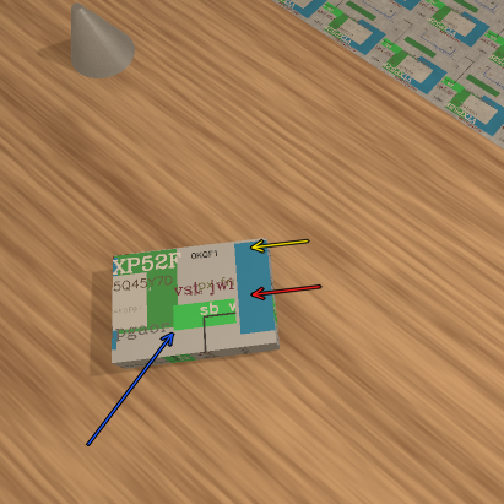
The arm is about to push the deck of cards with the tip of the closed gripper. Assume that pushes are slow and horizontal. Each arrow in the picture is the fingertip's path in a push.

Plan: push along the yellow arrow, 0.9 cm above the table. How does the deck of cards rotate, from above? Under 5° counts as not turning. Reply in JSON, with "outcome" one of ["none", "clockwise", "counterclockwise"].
{"outcome": "counterclockwise"}

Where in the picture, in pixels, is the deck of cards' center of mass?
(196, 302)

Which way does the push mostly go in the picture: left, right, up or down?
left
